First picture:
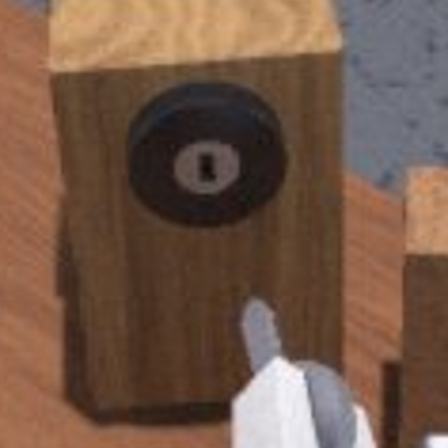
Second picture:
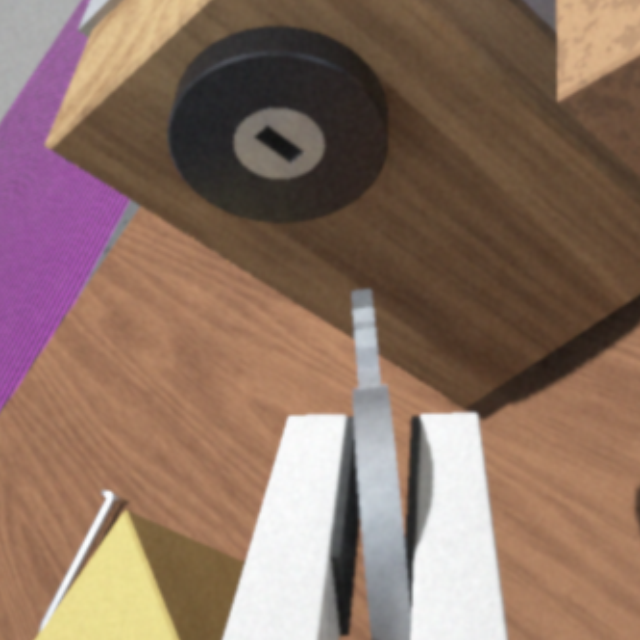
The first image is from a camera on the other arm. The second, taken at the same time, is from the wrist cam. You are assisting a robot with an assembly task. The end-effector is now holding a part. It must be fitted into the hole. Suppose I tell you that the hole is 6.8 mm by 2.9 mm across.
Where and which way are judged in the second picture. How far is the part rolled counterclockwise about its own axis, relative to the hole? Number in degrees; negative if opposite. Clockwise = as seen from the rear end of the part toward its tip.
-42

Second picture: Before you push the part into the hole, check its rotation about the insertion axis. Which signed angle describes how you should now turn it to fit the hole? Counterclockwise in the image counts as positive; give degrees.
+42°

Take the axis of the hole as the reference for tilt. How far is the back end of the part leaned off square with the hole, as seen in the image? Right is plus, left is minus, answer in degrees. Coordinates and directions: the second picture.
3°

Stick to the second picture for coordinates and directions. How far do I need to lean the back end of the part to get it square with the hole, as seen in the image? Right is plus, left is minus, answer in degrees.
-3°

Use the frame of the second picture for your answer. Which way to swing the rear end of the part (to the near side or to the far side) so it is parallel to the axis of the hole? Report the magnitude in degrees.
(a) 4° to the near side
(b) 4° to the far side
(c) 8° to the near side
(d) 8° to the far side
b

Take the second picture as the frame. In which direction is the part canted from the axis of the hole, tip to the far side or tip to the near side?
far side

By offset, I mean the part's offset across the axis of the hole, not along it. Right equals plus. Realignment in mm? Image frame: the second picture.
-11 mm

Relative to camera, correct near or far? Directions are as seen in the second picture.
Near

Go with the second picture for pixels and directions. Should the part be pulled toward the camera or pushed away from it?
pulled
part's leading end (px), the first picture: (255, 303)
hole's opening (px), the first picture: (207, 167)
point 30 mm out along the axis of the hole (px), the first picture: (220, 281)
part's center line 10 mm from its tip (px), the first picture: (266, 345)
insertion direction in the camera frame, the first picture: [-0.02, -0.50, 0.86]
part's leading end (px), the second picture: (361, 295)
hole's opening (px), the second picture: (279, 144)
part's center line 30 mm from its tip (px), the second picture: (381, 523)
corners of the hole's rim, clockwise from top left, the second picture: (253, 136), (267, 124), (305, 151), (290, 163)
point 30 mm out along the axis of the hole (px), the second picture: (262, 311)
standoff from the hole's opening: 26 mm
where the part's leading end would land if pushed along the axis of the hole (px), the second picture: (360, 158)
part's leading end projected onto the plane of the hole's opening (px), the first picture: (241, 205)

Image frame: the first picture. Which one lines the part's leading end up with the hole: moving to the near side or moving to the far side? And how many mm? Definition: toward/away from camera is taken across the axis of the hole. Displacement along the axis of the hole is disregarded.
near side, 10 mm

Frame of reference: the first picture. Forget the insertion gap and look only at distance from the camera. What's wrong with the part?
Too far from the camera.
